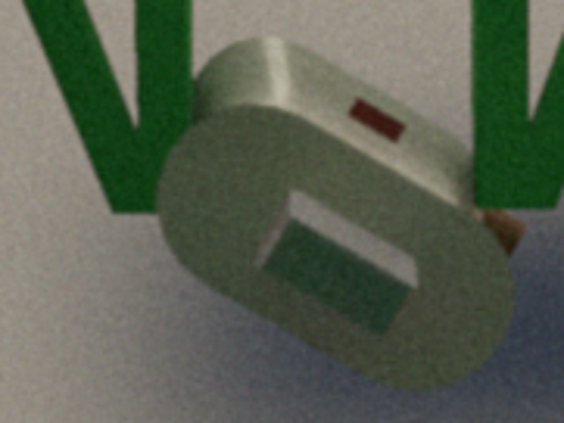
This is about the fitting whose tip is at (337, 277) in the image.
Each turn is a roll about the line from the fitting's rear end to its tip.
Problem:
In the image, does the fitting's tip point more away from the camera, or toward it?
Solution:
toward

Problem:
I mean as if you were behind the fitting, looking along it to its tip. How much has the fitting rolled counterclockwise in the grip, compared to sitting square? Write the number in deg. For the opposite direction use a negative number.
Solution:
31

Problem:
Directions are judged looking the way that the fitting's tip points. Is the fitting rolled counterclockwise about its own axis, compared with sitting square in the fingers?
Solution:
yes
